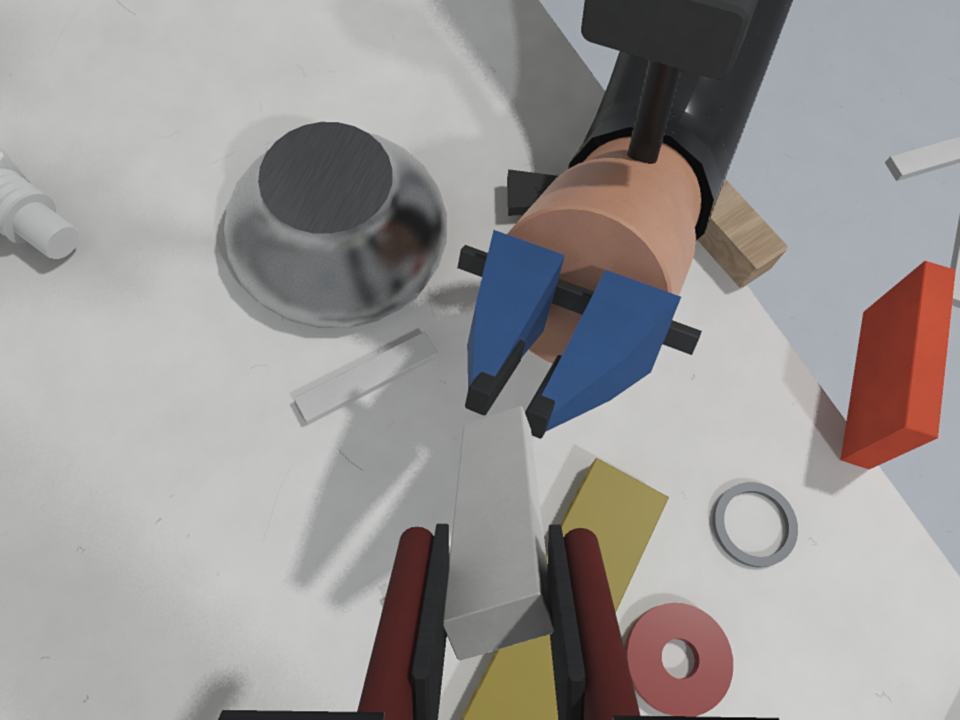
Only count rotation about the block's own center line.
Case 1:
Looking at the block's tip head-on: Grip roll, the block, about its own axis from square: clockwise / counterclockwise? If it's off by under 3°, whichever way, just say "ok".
clockwise
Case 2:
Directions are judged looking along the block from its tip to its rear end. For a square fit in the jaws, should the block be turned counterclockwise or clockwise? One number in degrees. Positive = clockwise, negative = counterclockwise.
-20
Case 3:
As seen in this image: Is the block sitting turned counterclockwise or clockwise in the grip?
counterclockwise
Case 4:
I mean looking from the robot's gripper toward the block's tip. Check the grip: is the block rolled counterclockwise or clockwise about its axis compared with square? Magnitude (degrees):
counterclockwise, 20°
